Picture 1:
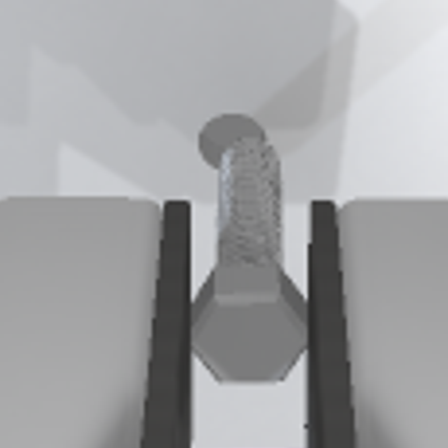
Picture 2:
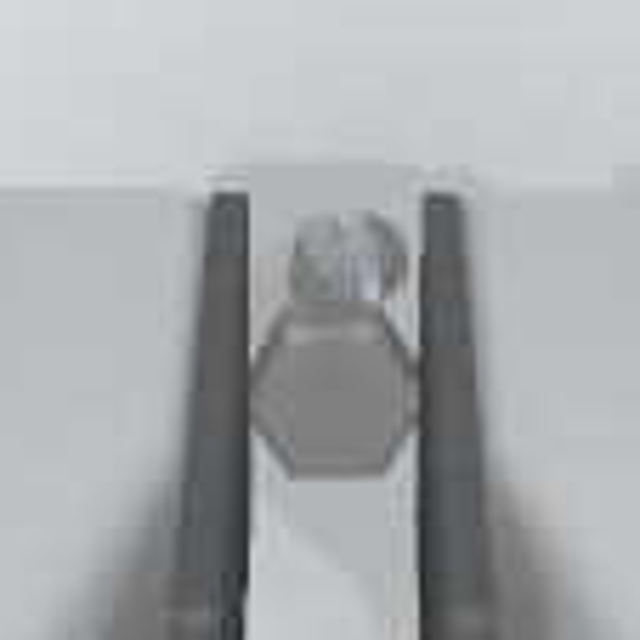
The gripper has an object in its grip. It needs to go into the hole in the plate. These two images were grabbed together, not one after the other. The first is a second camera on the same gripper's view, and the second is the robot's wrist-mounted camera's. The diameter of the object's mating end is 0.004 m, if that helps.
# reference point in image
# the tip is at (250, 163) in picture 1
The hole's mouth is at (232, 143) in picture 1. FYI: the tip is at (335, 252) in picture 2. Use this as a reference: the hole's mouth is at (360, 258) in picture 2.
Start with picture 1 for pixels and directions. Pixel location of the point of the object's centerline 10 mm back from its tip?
(249, 256)
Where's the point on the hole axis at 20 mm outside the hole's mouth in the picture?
(228, 339)
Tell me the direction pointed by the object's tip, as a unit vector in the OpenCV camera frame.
[0.02, -0.57, 0.82]
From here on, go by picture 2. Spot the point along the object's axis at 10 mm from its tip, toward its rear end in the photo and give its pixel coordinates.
(334, 332)
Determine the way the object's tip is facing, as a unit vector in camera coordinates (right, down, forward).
[0.02, -0.32, 0.95]
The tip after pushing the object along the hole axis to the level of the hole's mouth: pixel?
(335, 243)
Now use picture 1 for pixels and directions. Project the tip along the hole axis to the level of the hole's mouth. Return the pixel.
(250, 152)
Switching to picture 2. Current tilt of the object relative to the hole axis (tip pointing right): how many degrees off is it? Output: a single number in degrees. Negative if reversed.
0
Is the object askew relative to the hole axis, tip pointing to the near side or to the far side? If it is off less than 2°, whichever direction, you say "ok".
ok
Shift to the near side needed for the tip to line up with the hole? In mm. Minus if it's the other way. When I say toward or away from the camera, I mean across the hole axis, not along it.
-0.7
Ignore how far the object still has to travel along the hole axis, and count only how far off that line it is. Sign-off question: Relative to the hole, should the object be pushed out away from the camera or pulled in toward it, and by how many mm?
Out away from the camera, 0.7 mm
